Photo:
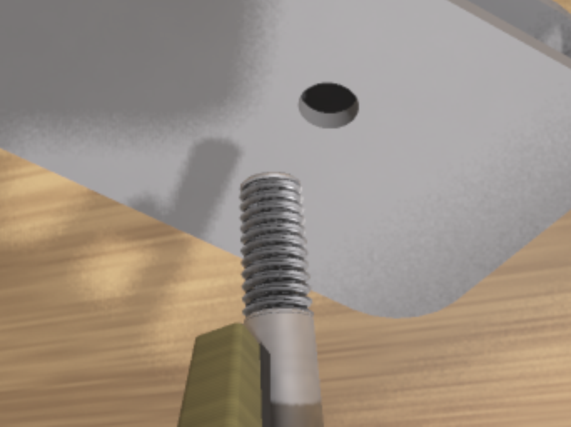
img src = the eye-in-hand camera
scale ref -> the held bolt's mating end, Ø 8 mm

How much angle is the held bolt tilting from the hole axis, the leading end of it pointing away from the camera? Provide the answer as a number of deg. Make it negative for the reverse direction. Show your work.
If it were straight, the held bolt would be seen about 49° from end-on
It's seen about 66° from end-on
Its tail end leans 66 - 49 = 17° away from the camera, so its leading end points toward the camera
=> -17
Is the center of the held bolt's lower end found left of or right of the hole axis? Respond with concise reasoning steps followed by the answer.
Leading end at [270, 184], hole at [328, 106]
Gap along the axis ≈ 20.0 mm
Pushed straight in, it lands at [281, 79]
Its miss has a component of 48.5 px left
Scale that way ≈ 6.51 px/mm
Offset = 48.5 / 6.51 = 7.5 mm
=> Left
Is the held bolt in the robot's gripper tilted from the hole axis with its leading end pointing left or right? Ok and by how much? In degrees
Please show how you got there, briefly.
Leading end at [270, 184]
20 mm back along its center line: [281, 372]
If it were straight, that would be at [253, 347]
The difference has a component of 28.5 px right
At about 9.84 px/mm, that's 28.5 / 9.84 = 2.9 mm
Its tail end leans asin(2.9 / 20) = 8° that way, so its leading end points left
=> Left, 8°
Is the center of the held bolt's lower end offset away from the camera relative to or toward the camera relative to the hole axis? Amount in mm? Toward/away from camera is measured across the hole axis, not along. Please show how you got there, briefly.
Leading end at [270, 184], hole at [328, 106]
Gap along the axis ≈ 20.0 mm
Pushed straight in, it lands at [281, 79]
Its miss has a component of 22.9 px toward the camera
Scale that way ≈ 4.99 px/mm
Offset = 22.9 / 4.99 = 4.6 mm
=> Toward, 4.6 mm
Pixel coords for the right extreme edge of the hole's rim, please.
[359, 108]
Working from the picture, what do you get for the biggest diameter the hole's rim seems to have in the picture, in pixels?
61 px
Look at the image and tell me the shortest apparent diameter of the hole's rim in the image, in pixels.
46 px
